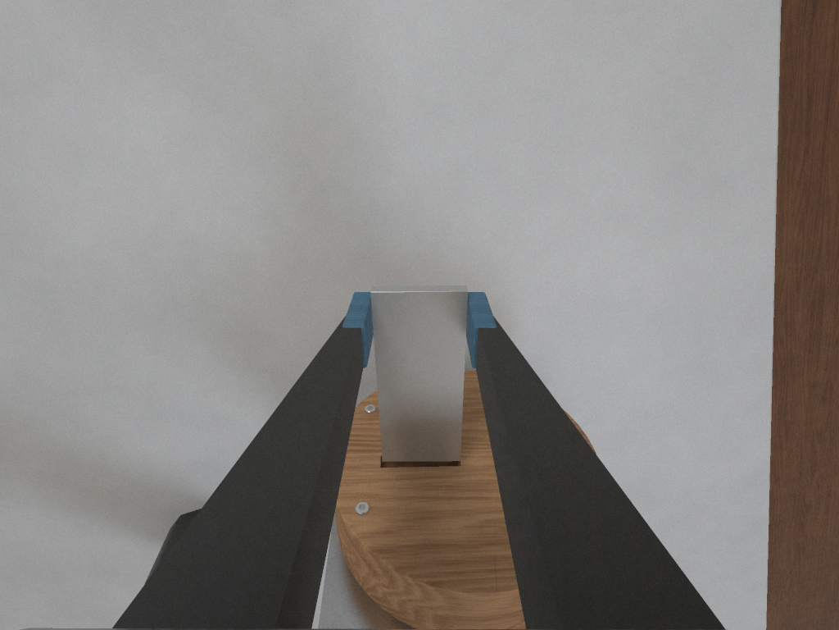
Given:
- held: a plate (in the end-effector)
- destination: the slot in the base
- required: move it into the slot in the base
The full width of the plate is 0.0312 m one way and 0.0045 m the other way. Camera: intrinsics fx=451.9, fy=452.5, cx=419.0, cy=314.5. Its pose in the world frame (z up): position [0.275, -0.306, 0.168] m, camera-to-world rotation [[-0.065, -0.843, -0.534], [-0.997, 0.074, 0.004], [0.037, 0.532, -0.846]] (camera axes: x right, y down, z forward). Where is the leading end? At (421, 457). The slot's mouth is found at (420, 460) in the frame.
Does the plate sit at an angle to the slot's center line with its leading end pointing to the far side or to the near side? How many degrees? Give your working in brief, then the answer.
Leading end at (421, 457)
50 mm back along its center line: (420, 354)
If it were straight, that would be at (423, 359)
The difference has a component of 5.1 px to the far side
At about 1.75 px/mm, that's 5.1 / 1.75 = 2.9 mm
Its back end leans asin(2.9 / 50) = 3° that way, so its leading end points to the near side
Final answer: Near side, 3°

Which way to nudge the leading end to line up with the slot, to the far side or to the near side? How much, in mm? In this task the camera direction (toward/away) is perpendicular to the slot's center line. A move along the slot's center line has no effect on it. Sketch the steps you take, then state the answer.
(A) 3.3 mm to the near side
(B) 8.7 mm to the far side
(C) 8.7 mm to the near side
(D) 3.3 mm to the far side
Leading end at (421, 457), slot at (420, 460)
Gap along the axis ≈ 5.7 mm
Pushed straight in, it lands at (421, 466)
Its miss has a component of 6.4 px to the near side
Scale that way ≈ 1.96 px/mm
Offset = 6.4 / 1.96 = 3.3 mm
Final answer: D

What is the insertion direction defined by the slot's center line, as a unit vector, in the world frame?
[-1.00, 0.08, 0.00]

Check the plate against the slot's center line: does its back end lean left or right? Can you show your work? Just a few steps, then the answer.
Leading end at (421, 457)
50 mm back along its center line: (420, 354)
If it were straight, that would be at (423, 359)
The difference has a component of 3.9 px left
At about 2.87 px/mm, that's 3.9 / 2.87 = 1.4 mm
Its back end leans asin(1.4 / 50) = 2° that way, so its leading end points right
Final answer: Left

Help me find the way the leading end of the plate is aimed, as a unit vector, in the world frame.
[-1.00, 0.06, 0.06]

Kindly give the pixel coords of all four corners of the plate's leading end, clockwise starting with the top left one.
(383, 453), (459, 453), (460, 461), (382, 461)

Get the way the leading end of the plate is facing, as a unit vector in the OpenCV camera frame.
[0.01, 0.88, 0.48]
